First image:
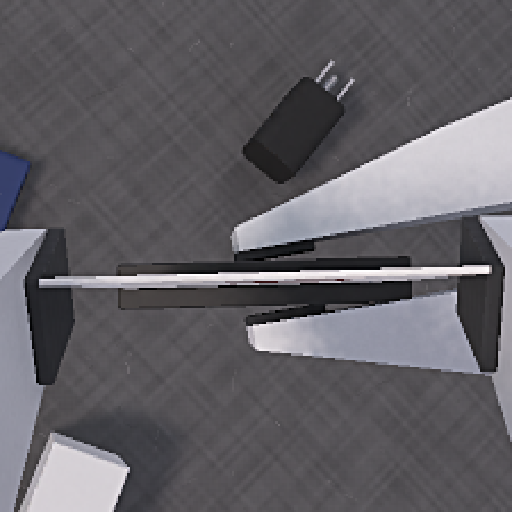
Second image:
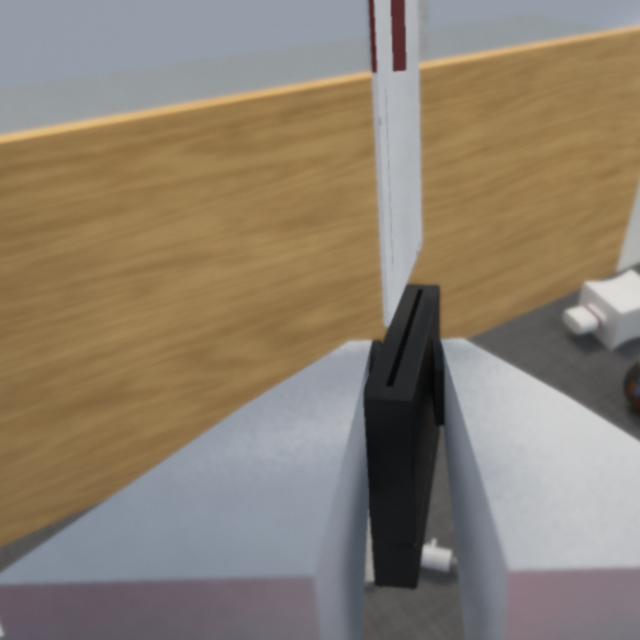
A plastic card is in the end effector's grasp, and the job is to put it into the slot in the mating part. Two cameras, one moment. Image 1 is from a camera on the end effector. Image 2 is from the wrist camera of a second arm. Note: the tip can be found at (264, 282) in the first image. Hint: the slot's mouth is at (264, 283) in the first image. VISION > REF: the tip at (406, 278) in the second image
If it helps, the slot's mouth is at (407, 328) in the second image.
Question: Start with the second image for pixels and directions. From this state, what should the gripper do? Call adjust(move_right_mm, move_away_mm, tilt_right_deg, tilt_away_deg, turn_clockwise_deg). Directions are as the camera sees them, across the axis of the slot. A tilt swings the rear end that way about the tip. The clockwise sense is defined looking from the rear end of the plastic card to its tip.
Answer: adjust(0.0, 0.0, 0, 0, 0)
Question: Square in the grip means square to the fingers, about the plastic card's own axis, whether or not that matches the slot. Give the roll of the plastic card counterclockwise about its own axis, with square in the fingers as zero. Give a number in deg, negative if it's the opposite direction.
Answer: 0
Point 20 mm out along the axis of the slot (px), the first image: (264, 282)
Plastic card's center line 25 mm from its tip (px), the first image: (264, 281)
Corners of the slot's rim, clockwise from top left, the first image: (141, 283), (388, 276), (388, 282), (141, 289)
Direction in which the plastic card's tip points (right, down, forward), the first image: [0.00, 0.02, 1.00]
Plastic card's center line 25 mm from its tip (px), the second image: (403, 160)
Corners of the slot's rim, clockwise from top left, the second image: (418, 289), (423, 289), (393, 384), (386, 384)
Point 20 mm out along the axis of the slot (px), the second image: (405, 243)
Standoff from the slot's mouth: 12.1 mm
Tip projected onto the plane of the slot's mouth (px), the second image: (407, 328)
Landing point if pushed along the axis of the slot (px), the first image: (264, 283)
